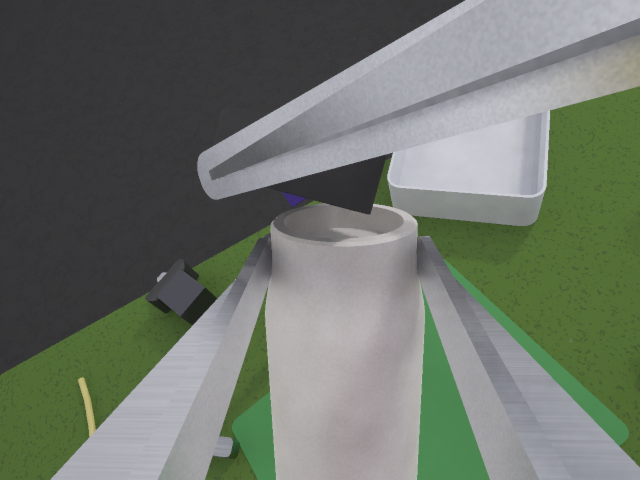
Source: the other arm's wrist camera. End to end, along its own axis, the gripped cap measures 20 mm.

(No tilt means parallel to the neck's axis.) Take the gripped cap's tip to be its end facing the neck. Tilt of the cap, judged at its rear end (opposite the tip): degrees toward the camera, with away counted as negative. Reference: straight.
-13°
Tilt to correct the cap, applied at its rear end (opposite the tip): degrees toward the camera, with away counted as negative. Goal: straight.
13°
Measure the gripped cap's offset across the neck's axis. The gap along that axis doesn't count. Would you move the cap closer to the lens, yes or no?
No
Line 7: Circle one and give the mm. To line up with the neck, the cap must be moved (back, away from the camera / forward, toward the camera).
Back, away from the camera, 3.8 mm
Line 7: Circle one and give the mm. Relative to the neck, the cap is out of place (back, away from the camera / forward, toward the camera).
Forward, toward the camera, 3.8 mm
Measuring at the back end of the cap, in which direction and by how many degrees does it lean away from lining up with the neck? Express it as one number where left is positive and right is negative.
-17°
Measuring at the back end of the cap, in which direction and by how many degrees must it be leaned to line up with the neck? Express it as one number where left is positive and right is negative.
+17°
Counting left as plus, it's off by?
18.2 mm
